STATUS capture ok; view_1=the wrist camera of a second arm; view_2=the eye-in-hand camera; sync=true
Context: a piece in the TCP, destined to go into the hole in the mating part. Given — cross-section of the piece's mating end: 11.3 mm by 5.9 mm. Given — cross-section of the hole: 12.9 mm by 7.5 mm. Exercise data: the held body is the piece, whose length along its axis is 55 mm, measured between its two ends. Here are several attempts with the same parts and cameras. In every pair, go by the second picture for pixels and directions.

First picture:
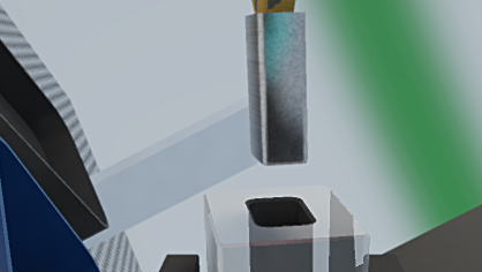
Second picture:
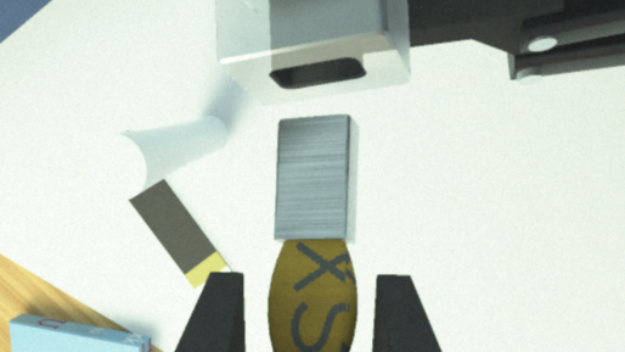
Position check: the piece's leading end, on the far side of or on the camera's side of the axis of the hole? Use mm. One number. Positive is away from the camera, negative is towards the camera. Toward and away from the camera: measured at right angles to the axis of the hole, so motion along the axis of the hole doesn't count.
0.1
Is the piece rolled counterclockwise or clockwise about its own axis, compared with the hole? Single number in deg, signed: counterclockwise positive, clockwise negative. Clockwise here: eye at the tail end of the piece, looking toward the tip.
1.7
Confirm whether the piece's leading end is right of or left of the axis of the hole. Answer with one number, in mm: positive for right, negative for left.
-0.2
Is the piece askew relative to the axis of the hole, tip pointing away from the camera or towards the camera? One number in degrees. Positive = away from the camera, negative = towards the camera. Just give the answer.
-1.7
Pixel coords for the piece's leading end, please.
[318, 121]

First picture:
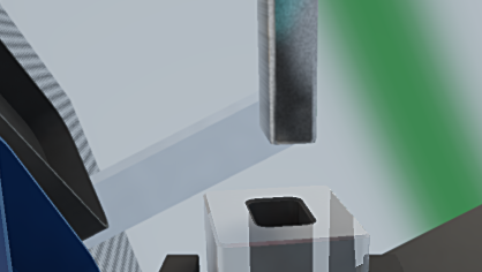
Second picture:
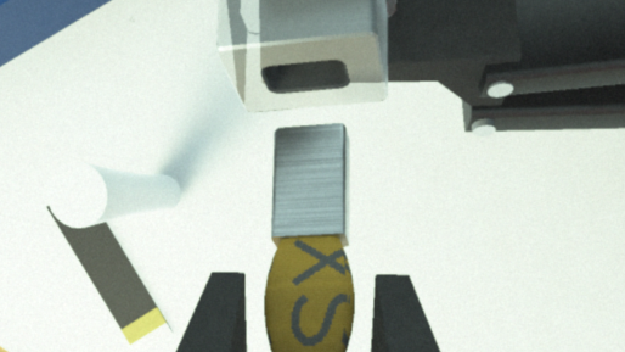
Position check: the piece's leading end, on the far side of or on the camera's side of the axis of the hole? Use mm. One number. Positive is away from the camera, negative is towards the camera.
-1.1
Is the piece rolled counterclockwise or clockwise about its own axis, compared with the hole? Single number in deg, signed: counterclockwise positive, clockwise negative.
-0.7
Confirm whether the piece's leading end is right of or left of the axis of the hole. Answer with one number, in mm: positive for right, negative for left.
1.2
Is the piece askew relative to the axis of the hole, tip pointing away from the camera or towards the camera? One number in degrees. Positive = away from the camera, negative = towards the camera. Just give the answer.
0.0
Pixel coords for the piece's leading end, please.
[312, 133]

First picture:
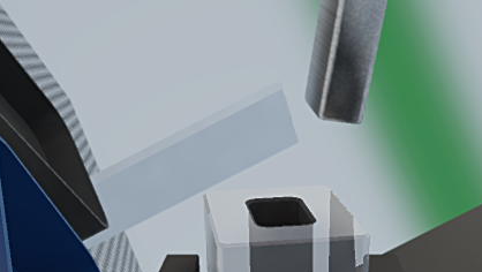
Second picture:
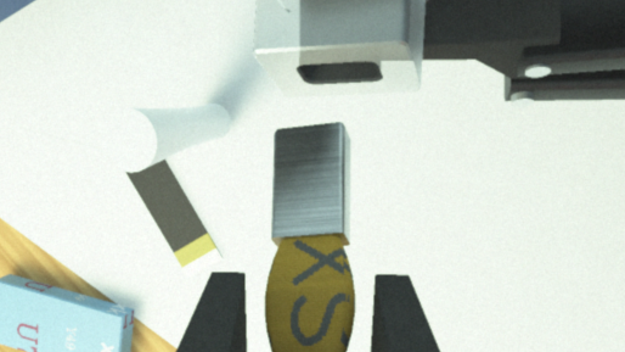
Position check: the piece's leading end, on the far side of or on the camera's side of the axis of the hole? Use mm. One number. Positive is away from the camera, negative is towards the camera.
-6.9
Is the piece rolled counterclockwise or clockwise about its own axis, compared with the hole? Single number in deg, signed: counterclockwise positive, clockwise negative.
-0.3
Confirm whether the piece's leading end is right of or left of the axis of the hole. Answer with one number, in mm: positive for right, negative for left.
-3.8
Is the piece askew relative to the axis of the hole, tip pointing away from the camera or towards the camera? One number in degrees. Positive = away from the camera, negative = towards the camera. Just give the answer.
9.5
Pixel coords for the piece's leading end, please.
[312, 133]

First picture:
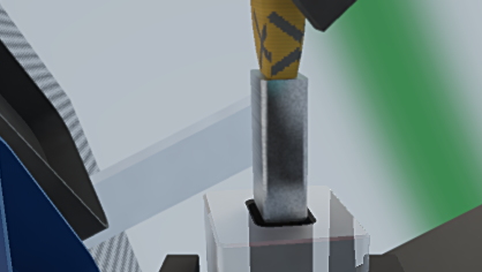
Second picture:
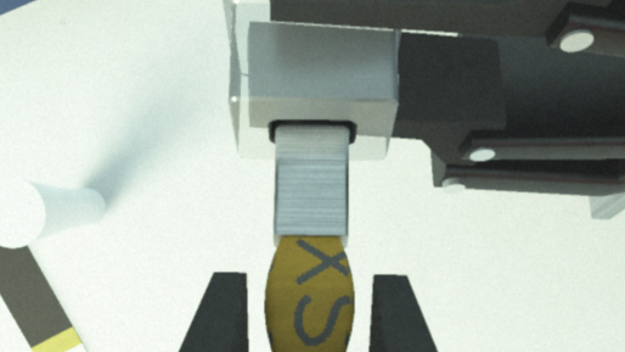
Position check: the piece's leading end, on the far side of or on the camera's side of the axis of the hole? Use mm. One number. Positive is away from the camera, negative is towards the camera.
0.0
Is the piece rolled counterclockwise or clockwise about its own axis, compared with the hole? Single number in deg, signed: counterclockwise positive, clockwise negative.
0.0
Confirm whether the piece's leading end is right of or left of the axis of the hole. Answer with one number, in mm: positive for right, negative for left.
0.0
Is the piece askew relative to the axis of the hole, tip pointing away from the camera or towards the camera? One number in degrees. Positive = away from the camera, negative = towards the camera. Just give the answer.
0.0
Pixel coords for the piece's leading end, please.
[312, 133]

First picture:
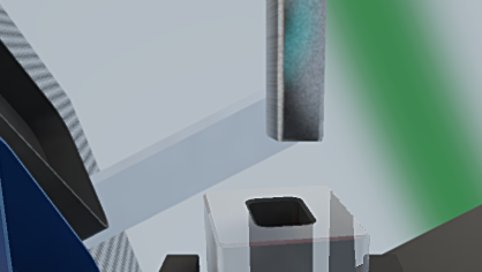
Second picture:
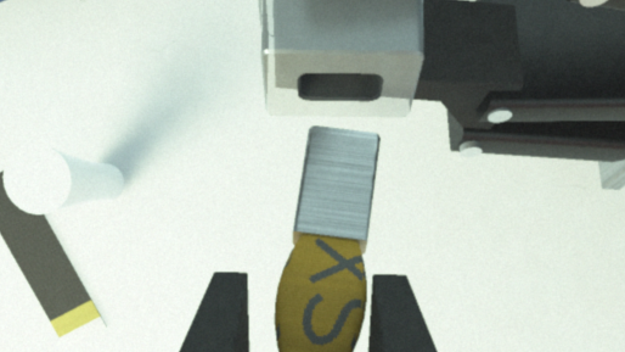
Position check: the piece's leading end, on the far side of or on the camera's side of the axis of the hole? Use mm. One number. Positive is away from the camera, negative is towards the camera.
-1.8
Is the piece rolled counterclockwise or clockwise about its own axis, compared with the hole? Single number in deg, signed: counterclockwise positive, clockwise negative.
0.0
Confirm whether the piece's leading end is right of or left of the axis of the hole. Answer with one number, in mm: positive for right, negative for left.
0.7
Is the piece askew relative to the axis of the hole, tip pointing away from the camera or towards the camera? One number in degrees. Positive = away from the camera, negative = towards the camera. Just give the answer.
2.3
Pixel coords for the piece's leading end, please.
[344, 138]

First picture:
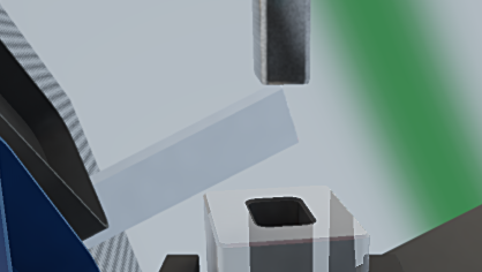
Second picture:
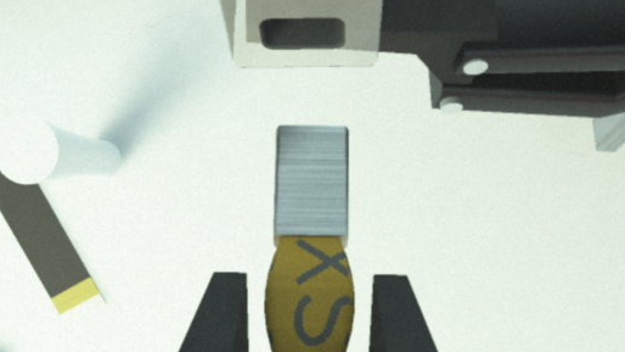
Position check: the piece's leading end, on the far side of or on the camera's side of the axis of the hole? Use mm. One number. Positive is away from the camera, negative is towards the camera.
-0.1
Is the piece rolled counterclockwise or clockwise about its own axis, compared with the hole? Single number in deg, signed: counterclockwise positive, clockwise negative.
-2.4
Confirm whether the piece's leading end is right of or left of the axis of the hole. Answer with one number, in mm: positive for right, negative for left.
1.8
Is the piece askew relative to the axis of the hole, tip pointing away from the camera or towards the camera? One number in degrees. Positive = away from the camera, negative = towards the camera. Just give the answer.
0.0
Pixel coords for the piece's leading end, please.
[312, 133]
